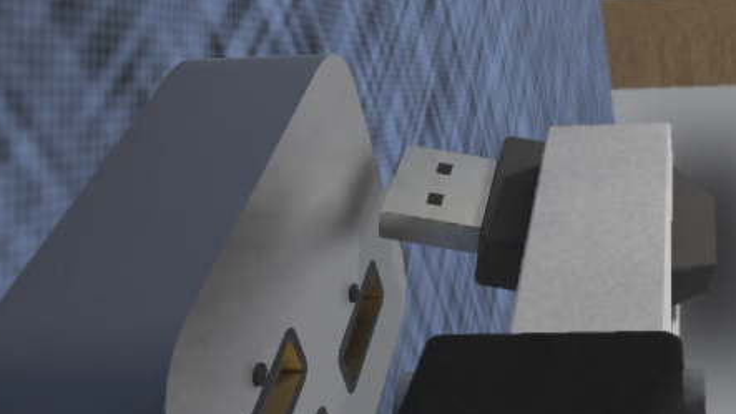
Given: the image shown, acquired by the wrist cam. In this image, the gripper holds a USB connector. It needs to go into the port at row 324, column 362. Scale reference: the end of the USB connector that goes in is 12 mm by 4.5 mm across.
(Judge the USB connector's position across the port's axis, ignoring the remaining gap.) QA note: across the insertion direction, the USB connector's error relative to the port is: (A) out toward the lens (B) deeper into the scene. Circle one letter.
B
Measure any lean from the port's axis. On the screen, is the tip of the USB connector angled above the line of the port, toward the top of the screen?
Yes
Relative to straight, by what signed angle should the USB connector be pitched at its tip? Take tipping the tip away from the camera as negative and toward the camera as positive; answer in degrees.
-10°
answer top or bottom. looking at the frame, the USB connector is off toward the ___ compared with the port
top
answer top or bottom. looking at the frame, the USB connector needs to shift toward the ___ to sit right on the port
bottom
